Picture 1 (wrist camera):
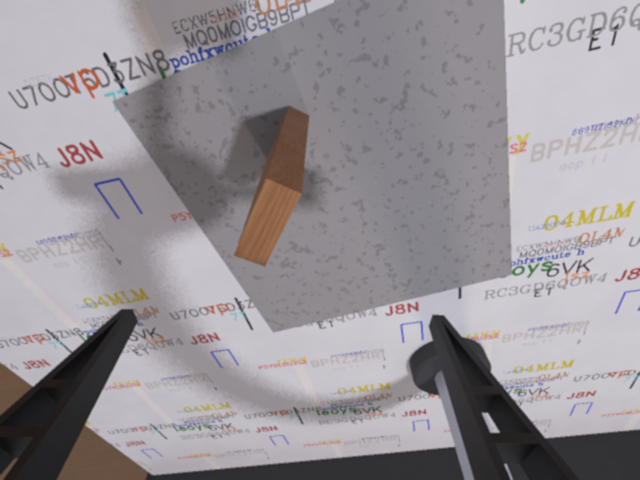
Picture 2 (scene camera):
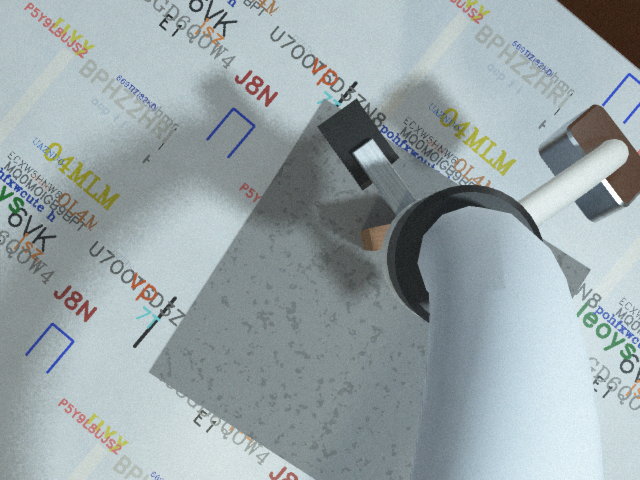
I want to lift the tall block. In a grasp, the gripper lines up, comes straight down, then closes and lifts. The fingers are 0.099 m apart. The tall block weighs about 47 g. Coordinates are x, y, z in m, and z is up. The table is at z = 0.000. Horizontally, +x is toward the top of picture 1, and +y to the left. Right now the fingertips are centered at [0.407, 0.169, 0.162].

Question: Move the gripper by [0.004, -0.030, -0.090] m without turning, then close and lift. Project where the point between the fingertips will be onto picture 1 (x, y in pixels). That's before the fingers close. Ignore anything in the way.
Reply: [353, 186]

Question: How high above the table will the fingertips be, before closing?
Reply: 0.073 m

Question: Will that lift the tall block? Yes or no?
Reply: No
